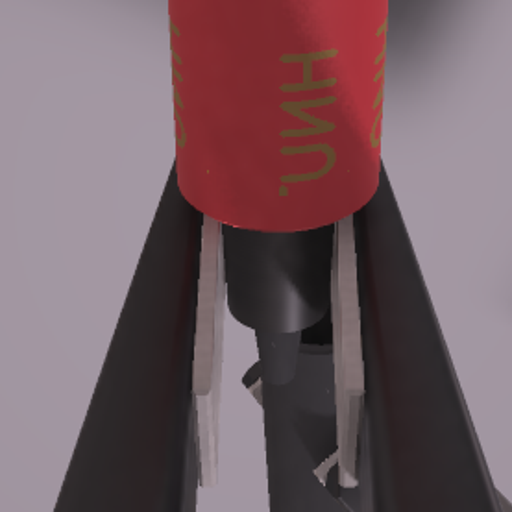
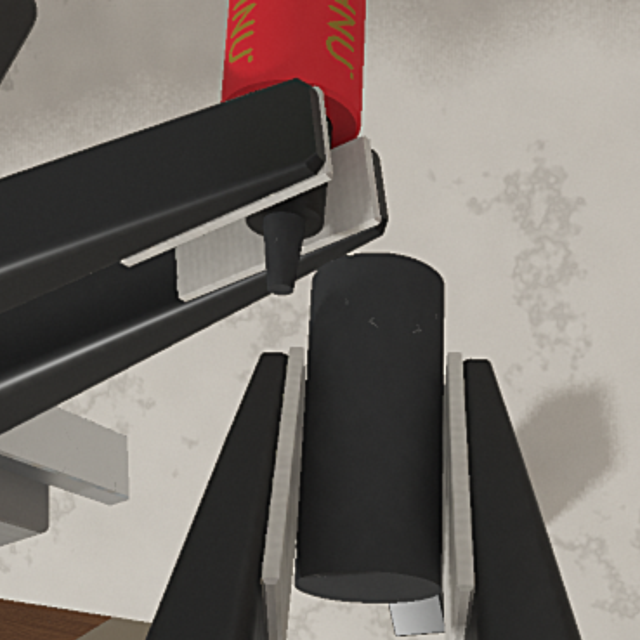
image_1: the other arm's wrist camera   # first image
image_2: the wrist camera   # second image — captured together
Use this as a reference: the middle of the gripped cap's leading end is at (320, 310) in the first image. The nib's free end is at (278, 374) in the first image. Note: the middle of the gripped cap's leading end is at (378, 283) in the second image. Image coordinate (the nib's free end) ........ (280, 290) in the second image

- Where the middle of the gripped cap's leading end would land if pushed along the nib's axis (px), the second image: (379, 247)
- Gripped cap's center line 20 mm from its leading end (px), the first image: (324, 433)
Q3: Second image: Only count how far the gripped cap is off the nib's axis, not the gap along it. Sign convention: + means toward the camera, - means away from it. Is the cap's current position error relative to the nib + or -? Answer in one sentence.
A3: The error is +.
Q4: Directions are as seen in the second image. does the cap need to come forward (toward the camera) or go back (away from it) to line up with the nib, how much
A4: back, 13.1 mm
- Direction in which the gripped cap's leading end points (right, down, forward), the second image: [0.04, -0.93, 0.35]
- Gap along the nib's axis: 4.7 mm
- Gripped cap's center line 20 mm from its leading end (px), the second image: (372, 449)
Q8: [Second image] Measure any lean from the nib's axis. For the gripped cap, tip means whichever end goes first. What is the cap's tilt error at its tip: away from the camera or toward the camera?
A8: The tip is off by 3° away from the camera.
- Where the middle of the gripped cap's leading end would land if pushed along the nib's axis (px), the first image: (321, 278)
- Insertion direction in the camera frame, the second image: [0.04, -0.95, 0.31]
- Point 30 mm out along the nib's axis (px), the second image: (266, 522)
